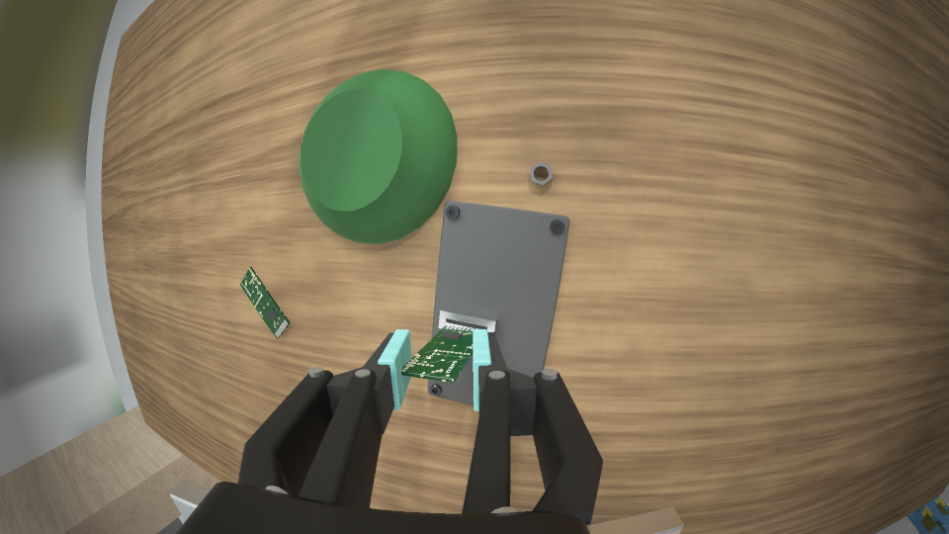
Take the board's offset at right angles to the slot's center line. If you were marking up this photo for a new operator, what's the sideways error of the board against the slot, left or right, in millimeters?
Right, 1.0 mm
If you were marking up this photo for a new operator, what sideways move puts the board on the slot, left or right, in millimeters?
Left, 1.0 mm
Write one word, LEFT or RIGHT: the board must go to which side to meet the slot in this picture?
LEFT
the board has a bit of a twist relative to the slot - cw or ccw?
ccw
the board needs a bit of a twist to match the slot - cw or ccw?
cw
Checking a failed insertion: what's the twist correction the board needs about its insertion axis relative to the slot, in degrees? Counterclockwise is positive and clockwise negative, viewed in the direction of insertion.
-7°
